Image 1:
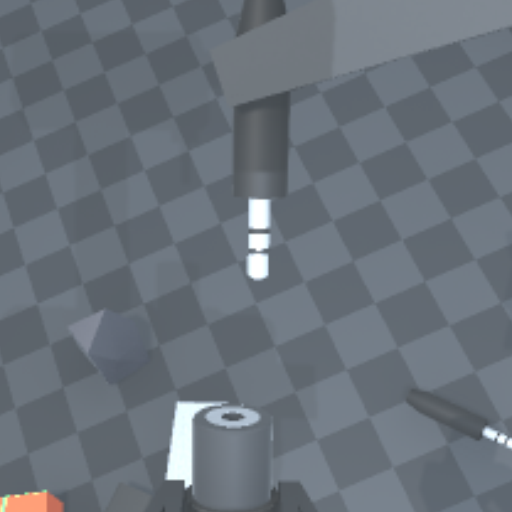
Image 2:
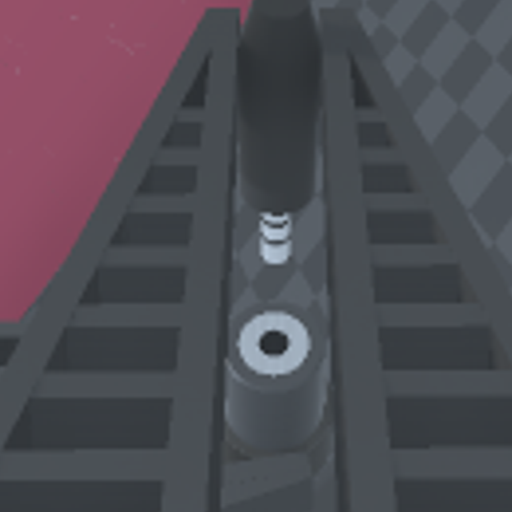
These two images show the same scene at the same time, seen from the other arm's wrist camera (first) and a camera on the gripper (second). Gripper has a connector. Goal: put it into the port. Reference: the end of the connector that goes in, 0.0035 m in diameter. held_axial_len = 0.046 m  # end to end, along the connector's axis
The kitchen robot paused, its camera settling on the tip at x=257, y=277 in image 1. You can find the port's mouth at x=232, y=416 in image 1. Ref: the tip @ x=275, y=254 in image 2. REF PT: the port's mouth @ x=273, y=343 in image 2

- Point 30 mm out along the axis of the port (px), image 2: x=273, y=207
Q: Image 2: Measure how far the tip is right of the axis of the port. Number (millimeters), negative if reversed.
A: 0
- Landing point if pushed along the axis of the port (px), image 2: x=275, y=369
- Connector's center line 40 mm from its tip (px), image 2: x=280, y=34
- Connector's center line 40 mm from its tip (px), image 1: x=263, y=31
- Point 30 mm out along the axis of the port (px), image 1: x=234, y=251
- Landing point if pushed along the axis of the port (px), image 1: x=255, y=418
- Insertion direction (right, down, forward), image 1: [-0.01, 0.96, 0.28]
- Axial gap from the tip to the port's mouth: 26 mm
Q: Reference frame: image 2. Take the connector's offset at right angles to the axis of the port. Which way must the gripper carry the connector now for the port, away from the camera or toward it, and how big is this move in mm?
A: Away from the camera, 4 mm.
